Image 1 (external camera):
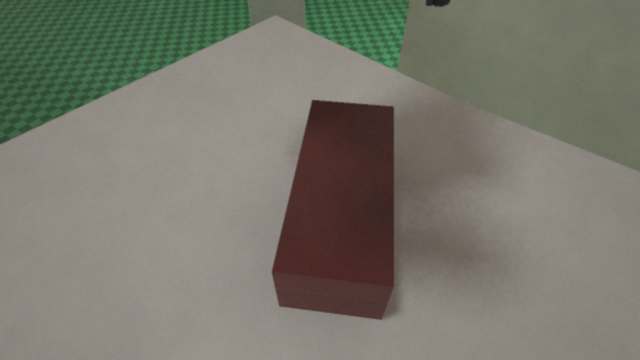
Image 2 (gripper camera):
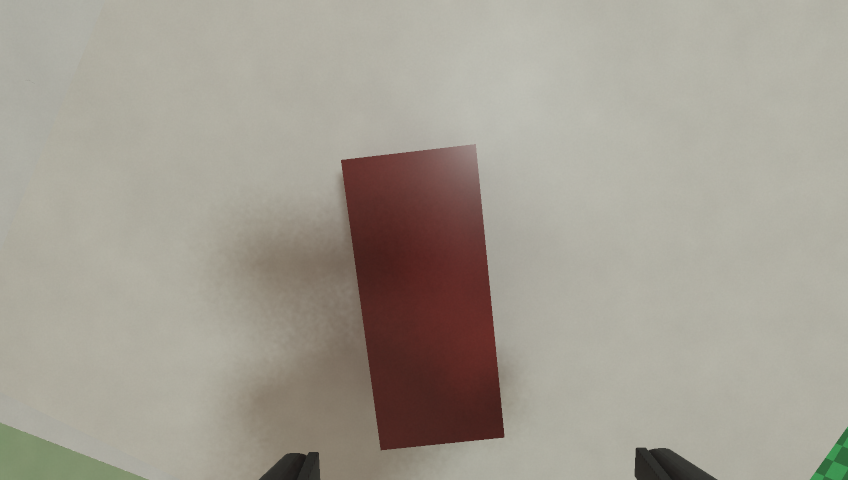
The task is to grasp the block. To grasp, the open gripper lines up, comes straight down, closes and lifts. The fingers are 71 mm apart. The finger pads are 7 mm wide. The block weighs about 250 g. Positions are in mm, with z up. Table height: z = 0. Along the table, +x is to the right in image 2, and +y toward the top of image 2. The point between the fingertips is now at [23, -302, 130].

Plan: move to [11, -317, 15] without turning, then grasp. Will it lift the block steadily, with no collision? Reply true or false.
true
